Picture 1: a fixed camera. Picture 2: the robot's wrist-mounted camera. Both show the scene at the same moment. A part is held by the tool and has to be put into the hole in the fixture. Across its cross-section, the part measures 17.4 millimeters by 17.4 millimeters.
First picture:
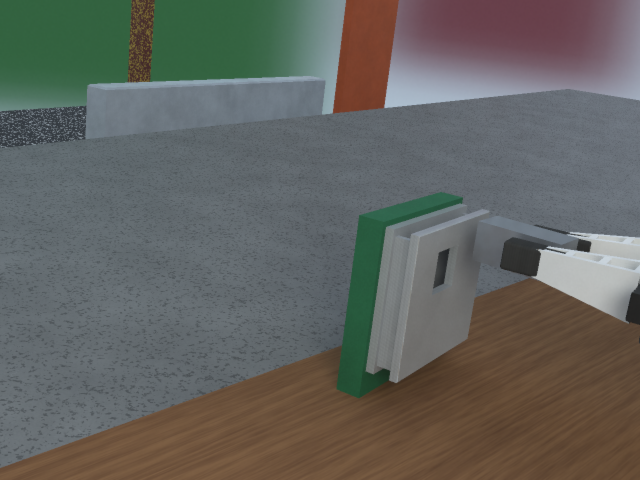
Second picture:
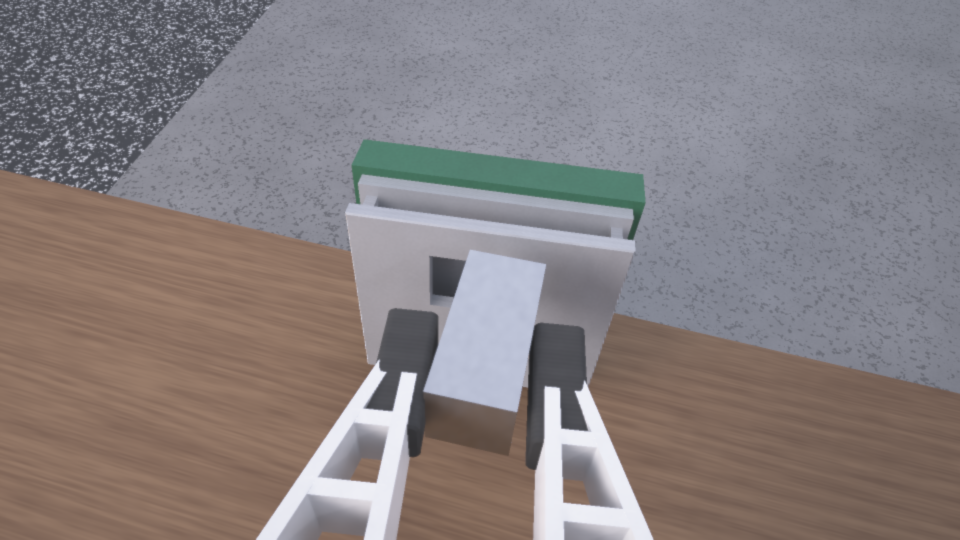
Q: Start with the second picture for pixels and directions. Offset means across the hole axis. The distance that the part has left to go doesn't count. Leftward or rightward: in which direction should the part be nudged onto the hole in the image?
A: Leftward
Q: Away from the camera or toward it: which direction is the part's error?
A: Toward the camera.
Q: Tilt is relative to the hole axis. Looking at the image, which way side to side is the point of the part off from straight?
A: Right
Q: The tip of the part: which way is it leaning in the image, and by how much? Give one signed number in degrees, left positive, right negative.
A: -4°
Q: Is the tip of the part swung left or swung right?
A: It's swung right.
